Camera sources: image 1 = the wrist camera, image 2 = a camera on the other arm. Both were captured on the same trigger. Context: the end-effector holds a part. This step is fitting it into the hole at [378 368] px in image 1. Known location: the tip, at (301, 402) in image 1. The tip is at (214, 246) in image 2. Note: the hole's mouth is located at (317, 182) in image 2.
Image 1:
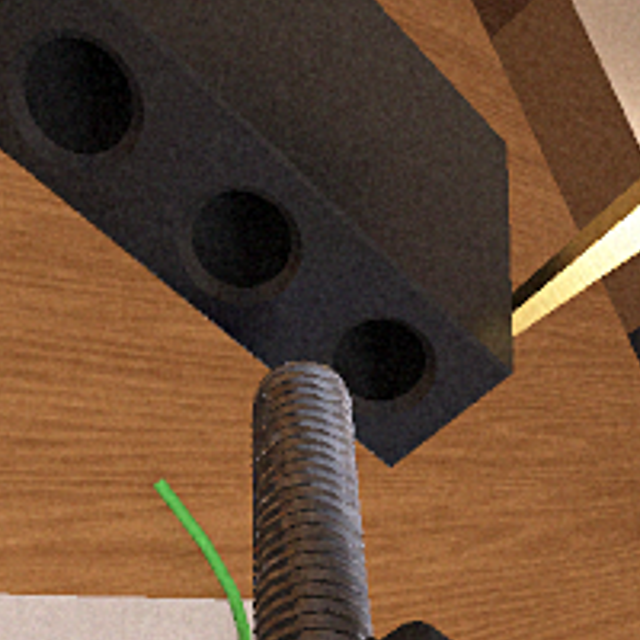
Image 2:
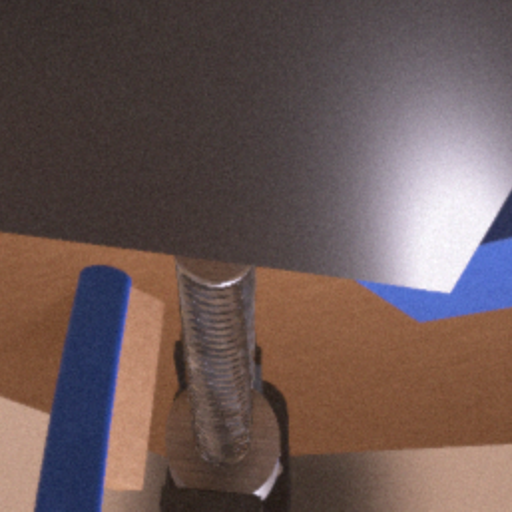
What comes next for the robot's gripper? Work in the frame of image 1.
Tilt the part's tail end 6 degrees left and 3 degrees farther from the camera, pivoting on its tip. Shift the part 12.4 mm right and 10.1 mm farther from the camera. Then slide it straight in.
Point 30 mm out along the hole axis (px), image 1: (369, 480)
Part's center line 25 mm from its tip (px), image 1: (306, 502)
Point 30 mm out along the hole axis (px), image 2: (297, 267)
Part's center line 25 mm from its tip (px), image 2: (217, 315)
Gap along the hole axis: 25.3 mm
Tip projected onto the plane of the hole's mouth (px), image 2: (217, 172)
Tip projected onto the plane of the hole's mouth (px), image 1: (314, 310)
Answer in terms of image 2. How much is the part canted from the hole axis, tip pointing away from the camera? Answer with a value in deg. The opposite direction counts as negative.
6
